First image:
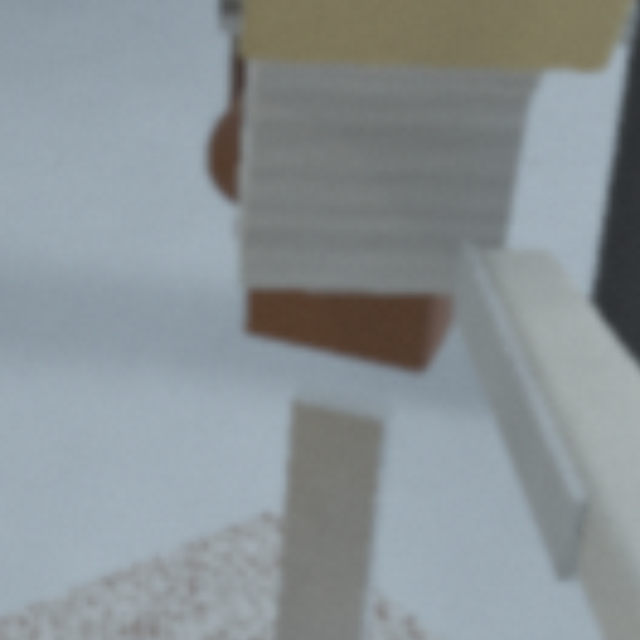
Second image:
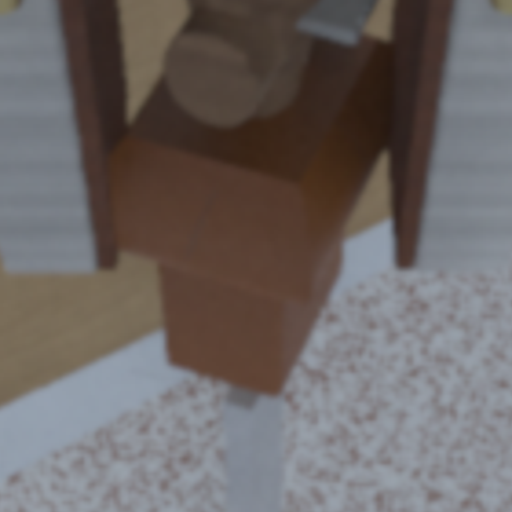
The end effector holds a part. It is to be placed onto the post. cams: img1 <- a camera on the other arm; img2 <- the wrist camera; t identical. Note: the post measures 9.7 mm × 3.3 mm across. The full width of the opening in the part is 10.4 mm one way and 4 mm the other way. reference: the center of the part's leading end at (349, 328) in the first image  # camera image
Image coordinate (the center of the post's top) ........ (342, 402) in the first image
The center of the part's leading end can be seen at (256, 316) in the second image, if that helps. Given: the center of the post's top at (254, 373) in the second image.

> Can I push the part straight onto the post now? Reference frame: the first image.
Yes. It's lined up and straight, so guide it straight on.
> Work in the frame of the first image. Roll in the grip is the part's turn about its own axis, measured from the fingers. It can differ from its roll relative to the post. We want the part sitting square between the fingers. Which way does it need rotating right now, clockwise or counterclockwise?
It needs rotating counterclockwise, by 21.7°.
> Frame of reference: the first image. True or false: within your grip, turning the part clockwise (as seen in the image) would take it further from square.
True
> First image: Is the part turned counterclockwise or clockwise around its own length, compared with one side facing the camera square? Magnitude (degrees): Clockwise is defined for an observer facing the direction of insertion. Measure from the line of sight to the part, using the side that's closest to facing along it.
Clockwise, 14.0°
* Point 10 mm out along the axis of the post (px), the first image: (349, 314)
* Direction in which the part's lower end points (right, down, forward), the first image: [-0.02, 0.89, 0.46]
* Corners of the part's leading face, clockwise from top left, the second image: (234, 236), (344, 269), (278, 402), (163, 365)
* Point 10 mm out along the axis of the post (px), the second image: (254, 303)
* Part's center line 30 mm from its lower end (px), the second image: (256, 42)
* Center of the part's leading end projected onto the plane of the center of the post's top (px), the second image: (256, 373)
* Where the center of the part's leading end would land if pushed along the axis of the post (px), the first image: (342, 401)
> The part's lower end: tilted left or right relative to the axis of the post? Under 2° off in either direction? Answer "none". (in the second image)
none
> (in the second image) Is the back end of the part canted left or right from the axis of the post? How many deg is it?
Right, 0.3°
